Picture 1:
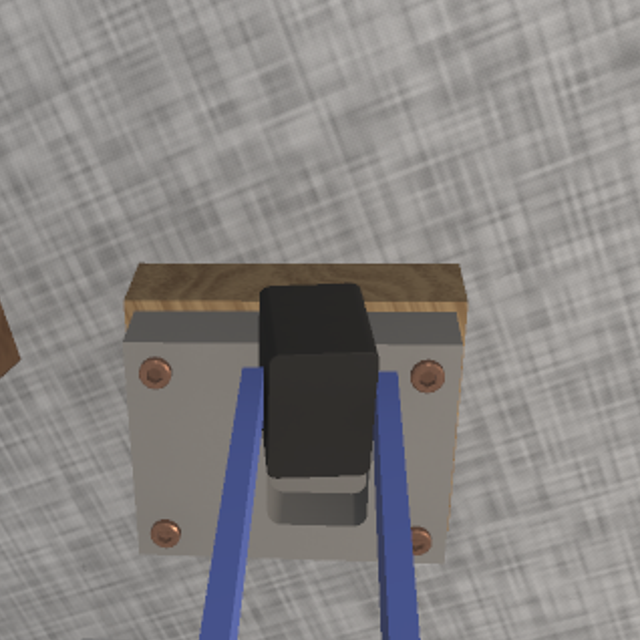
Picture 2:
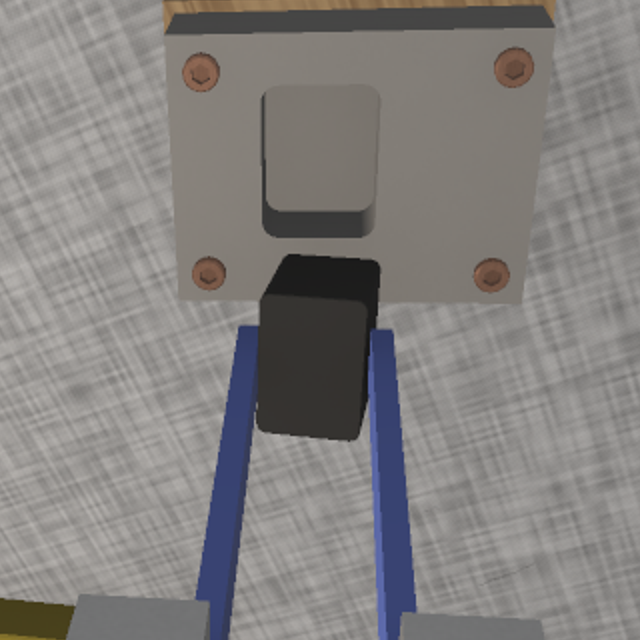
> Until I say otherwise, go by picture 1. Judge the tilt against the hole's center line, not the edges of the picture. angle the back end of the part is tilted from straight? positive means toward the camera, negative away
-7°
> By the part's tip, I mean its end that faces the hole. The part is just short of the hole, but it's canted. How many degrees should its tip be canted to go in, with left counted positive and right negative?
-7°
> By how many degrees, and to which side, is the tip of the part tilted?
7° to the left
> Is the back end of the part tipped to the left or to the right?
right
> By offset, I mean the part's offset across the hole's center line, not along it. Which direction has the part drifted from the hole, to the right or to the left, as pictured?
It has drifted to the left.
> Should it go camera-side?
No.
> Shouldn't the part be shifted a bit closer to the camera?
No
